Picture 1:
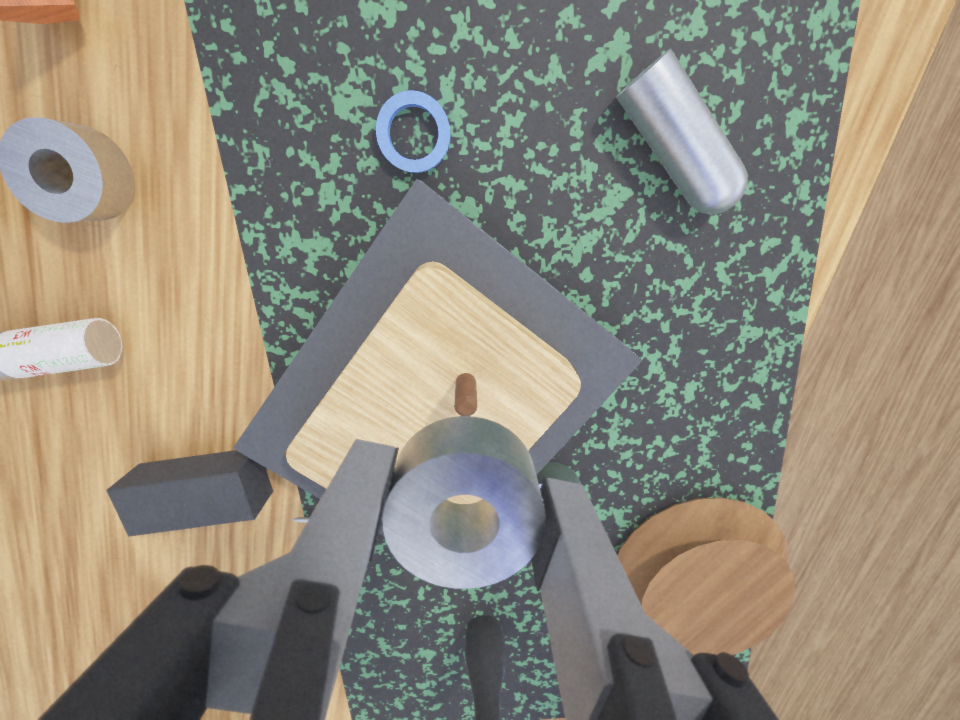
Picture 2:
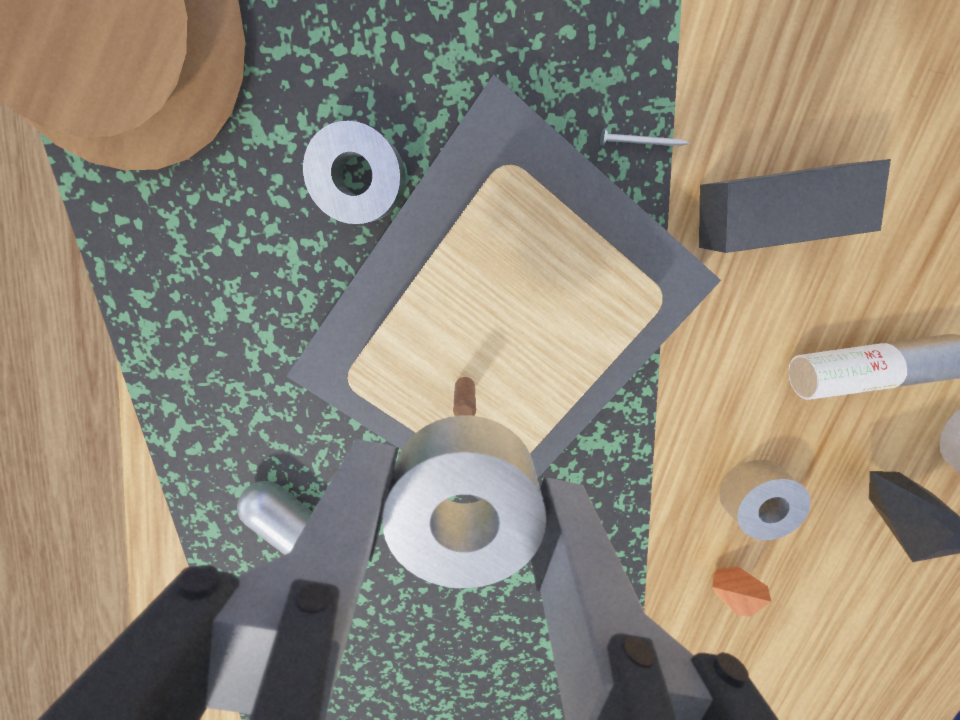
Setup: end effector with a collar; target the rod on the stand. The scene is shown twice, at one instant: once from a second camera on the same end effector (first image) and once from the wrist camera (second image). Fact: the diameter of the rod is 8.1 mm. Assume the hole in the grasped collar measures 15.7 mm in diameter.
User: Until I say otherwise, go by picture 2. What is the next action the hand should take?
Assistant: It's lined up and straight, so guide it straight on.
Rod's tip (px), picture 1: [465, 407]
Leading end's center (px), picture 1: [464, 478]
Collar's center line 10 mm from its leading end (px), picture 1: [464, 502]
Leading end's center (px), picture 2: [464, 478]
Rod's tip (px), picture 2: [464, 412]
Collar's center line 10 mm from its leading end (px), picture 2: [464, 502]
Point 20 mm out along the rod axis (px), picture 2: [464, 440]
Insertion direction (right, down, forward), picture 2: [-0.03, -0.33, 0.95]
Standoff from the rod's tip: 41 mm
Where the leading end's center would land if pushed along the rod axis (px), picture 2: [465, 409]
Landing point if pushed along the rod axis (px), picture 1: [465, 410]
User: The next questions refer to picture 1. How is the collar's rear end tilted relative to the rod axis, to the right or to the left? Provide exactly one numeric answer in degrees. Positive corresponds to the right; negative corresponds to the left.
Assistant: 0.0
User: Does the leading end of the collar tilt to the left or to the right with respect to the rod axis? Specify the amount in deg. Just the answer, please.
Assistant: 0.0°
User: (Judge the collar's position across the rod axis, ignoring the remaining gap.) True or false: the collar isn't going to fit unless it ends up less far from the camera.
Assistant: True
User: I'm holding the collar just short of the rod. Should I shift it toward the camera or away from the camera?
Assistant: I should shift it toward the camera.
